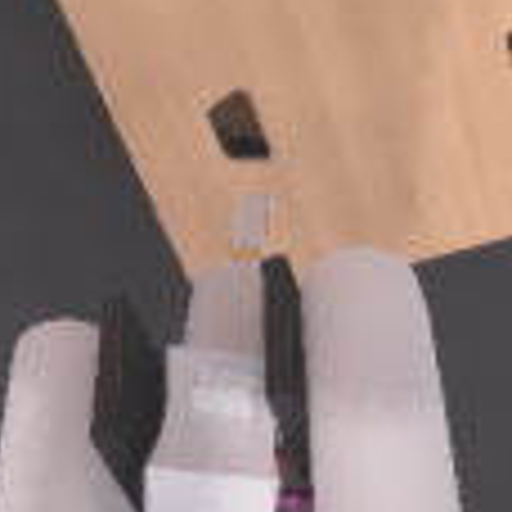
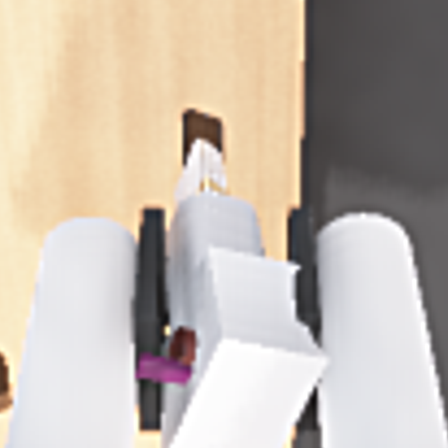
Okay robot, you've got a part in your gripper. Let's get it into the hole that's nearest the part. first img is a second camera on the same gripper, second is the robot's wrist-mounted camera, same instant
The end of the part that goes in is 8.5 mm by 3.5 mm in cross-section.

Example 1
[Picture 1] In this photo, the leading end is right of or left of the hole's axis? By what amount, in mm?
right, 1.3 mm

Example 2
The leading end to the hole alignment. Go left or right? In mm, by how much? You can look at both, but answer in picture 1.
left, 1.3 mm

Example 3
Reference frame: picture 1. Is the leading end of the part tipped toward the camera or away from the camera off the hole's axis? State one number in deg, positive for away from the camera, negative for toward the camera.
-1

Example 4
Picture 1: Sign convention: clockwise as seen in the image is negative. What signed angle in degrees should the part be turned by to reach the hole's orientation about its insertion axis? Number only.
21

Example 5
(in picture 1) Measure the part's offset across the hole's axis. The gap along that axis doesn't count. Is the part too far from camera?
Yes

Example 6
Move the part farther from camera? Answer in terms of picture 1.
No
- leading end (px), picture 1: [252, 221]
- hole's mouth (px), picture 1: [238, 129]
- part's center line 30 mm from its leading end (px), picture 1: [221, 449]
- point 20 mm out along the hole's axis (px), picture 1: [240, 253]
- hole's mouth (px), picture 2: [202, 142]
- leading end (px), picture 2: [199, 168]
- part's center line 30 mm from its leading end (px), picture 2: [227, 347]
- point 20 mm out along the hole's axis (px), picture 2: [200, 241]
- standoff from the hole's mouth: 11.1 mm
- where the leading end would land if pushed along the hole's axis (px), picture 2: [200, 117]
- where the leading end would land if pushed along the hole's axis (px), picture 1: [250, 155]
